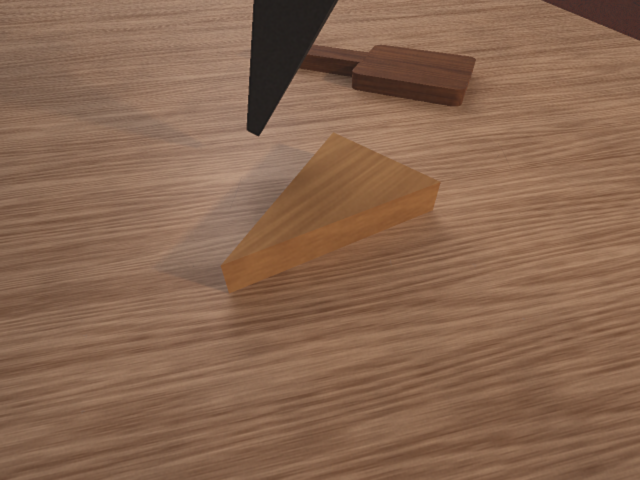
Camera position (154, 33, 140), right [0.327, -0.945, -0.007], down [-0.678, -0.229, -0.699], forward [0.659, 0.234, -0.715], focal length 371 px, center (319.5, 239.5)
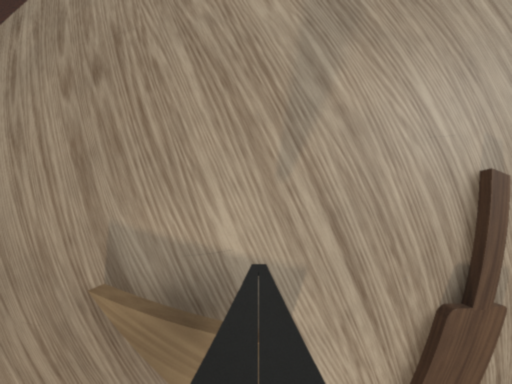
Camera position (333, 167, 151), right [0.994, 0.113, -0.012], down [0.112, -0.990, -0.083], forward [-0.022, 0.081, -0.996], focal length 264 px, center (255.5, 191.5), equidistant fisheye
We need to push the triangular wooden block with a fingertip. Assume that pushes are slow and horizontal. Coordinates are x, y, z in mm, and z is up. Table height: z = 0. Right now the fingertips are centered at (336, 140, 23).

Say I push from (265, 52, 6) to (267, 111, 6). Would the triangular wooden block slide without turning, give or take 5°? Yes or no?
No
